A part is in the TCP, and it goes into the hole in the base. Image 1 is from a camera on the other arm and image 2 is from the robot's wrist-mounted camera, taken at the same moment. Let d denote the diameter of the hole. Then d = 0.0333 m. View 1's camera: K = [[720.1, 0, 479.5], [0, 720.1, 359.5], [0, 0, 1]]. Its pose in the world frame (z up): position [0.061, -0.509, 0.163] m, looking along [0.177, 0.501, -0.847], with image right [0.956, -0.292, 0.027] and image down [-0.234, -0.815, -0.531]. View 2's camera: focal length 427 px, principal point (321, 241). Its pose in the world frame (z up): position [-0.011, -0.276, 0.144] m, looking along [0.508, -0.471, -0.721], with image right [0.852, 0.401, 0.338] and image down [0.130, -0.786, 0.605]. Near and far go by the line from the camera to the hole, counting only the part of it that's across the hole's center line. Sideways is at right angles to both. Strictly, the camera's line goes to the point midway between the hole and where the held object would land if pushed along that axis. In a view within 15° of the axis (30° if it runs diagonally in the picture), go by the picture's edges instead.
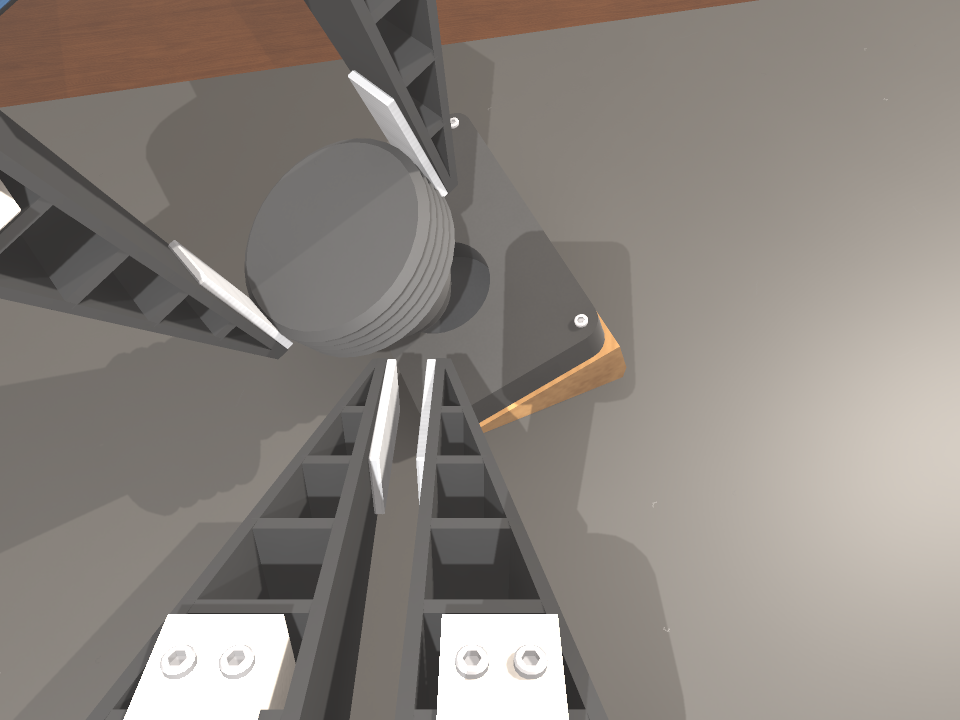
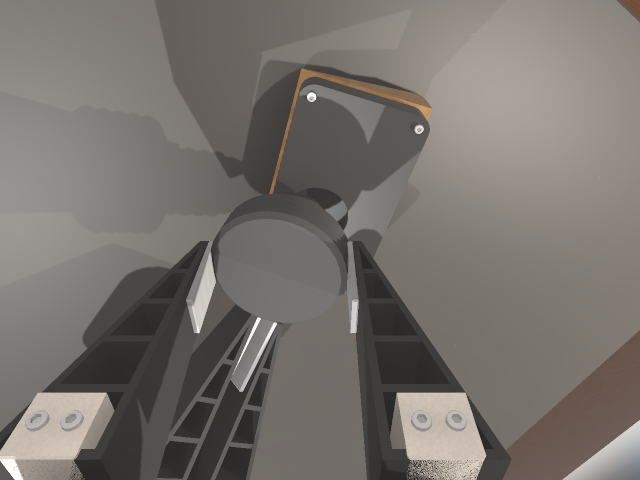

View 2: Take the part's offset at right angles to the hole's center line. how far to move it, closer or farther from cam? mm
farther, 1.5 mm
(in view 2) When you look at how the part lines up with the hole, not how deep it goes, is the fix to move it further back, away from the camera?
Yes
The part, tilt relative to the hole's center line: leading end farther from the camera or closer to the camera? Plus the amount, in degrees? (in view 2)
Closer, 1°
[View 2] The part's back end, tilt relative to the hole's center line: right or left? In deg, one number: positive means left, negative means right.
+9
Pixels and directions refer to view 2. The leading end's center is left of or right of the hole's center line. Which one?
Left
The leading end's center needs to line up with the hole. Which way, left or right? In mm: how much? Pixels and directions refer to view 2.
Right, 8.5 mm
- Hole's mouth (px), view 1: (440, 286)
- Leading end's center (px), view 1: (413, 295)
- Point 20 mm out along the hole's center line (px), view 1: (417, 255)
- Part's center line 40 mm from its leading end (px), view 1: (342, 244)
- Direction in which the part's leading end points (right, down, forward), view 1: [0.40, 0.26, 0.88]
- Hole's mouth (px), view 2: (315, 216)
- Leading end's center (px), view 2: (298, 217)
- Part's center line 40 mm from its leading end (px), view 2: (280, 265)
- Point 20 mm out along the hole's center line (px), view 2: (315, 238)
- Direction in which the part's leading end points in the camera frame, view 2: [0.15, -0.55, 0.82]
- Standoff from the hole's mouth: 4.0 mm
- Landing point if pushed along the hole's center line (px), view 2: (299, 213)
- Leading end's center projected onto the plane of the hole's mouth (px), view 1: (418, 301)
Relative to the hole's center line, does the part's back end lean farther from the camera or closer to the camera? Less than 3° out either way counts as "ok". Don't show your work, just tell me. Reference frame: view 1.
ok
